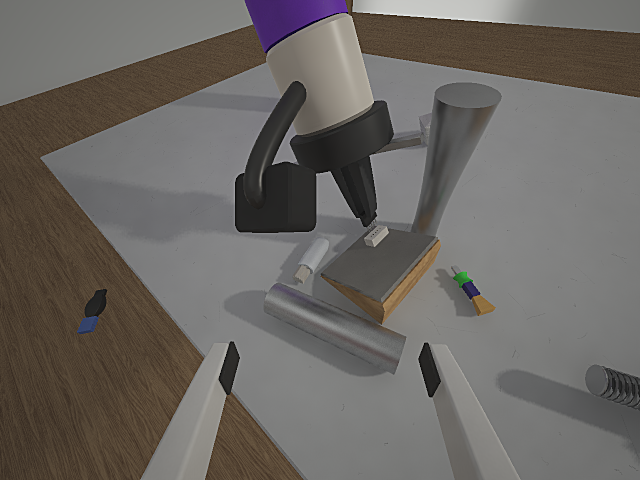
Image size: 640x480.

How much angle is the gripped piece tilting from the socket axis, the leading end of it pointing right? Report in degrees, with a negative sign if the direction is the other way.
3
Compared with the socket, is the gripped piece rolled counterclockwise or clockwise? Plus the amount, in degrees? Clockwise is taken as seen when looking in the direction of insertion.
Unclear from this view: probably between 15 degrees clockwise and 16 degrees counterclockwise. A closer look or another angle would help.
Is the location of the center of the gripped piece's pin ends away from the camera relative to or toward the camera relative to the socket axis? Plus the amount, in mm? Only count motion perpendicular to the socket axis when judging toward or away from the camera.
Toward, 2 mm
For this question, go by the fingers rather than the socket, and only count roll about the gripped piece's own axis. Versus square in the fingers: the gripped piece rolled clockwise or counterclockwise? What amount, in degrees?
Can't tell exactly from this view: probably between 19 degrees clockwise and 11 degrees counterclockwise. A closer look or another angle would help.
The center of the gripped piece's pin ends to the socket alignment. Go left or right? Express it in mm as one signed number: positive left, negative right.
-1
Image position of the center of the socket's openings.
(375, 232)
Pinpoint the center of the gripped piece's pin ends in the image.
(372, 227)
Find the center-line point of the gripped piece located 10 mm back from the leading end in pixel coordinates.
(369, 219)
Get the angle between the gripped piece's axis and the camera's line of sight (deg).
55 degrees
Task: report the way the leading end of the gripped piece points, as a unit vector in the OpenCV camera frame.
[0.41, 0.74, 0.53]
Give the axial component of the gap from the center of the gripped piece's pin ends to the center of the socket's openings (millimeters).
8 mm
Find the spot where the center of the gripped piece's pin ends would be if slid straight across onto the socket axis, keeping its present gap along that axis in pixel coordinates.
(373, 226)
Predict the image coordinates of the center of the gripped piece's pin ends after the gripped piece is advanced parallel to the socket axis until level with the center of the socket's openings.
(374, 233)
